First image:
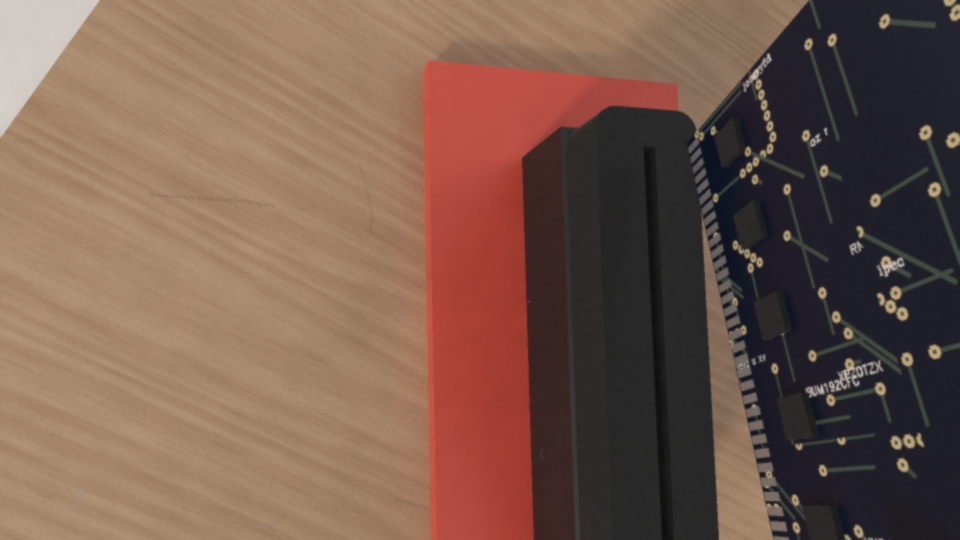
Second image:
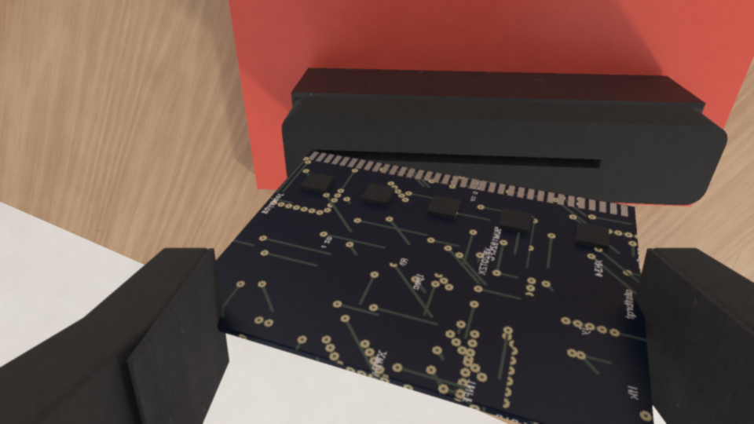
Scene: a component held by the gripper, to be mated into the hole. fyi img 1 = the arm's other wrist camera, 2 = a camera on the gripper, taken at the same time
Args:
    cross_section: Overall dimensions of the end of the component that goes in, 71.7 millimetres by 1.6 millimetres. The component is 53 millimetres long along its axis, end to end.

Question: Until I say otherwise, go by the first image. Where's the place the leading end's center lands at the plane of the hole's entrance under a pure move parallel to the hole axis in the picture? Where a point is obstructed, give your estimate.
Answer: [673, 337]
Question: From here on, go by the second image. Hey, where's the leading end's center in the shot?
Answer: [457, 178]
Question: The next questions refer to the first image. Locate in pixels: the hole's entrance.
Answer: [658, 339]
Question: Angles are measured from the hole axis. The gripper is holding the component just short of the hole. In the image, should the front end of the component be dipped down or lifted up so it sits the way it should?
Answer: up
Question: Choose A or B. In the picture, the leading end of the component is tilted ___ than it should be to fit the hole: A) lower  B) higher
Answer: A
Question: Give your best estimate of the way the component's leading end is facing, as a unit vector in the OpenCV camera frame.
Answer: [-0.14, 0.34, 0.93]
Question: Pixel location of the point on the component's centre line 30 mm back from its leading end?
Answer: [871, 274]
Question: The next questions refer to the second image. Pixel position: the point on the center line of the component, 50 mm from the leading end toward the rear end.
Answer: [385, 362]
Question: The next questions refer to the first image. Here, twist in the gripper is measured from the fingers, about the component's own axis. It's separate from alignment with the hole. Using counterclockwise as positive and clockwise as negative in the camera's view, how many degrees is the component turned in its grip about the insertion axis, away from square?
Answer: +2°
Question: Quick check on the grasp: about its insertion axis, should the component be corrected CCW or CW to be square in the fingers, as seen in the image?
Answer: CW
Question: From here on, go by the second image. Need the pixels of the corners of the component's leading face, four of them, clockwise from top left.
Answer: [316, 151], [626, 204], [624, 210], [317, 156]
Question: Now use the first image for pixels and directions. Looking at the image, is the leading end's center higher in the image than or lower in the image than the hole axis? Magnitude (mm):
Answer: higher, 0.3 mm
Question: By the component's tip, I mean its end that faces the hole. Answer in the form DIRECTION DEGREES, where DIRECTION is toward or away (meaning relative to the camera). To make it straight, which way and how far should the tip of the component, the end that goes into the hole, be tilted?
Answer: toward 7
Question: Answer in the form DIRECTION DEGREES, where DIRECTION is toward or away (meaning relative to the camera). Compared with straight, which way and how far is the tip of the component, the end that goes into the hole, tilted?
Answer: away 7
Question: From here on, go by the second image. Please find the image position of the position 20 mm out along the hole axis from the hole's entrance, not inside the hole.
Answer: [458, 198]
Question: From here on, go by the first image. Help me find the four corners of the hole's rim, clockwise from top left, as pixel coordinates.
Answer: [643, 149], [655, 150], [674, 537], [661, 538]
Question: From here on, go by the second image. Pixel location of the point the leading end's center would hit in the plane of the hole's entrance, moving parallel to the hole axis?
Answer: [453, 147]
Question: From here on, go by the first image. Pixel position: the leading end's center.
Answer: [733, 338]
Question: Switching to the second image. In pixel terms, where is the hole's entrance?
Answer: [453, 158]
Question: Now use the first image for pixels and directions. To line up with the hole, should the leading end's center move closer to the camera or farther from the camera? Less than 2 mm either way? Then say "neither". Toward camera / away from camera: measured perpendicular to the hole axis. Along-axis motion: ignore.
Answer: closer
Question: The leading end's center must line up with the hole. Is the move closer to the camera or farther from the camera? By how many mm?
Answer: closer, 3.2 mm
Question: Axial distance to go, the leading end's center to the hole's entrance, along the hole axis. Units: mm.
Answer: 16.6 mm
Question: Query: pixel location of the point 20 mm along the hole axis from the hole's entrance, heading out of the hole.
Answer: [730, 340]
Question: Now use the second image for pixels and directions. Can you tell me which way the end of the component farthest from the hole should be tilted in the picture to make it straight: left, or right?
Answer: Right
